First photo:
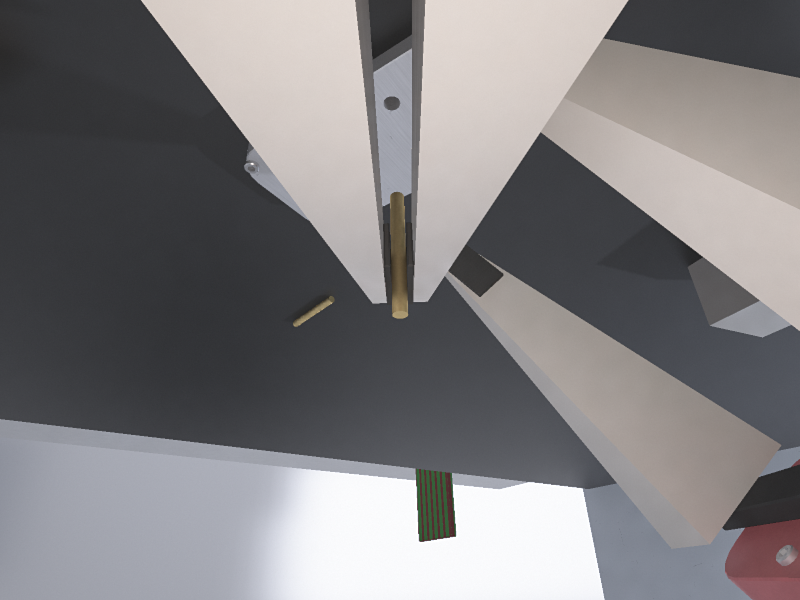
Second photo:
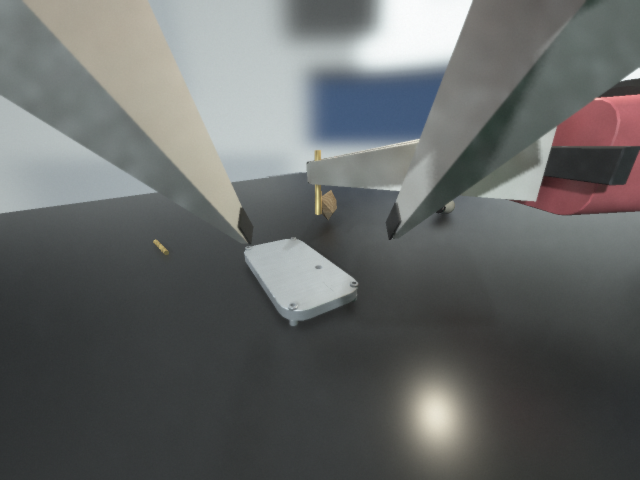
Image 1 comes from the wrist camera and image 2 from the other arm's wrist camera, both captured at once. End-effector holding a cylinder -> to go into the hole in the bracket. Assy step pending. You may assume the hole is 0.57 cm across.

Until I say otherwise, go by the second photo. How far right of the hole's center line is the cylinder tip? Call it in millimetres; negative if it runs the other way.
-0.2
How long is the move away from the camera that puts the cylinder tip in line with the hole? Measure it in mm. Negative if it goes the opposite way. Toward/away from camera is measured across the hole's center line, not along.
+0.7
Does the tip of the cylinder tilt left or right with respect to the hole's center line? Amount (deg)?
0°
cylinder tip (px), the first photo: (396, 196)
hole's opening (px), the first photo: (391, 103)
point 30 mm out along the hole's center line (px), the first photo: (393, 169)
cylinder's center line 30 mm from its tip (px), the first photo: (399, 283)
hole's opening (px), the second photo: (318, 267)
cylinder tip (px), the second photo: (318, 213)
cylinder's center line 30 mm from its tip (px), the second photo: (317, 166)
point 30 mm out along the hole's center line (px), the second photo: (318, 228)
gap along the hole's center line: 40.5 mm
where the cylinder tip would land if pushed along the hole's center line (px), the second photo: (318, 267)
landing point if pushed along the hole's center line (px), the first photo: (393, 103)
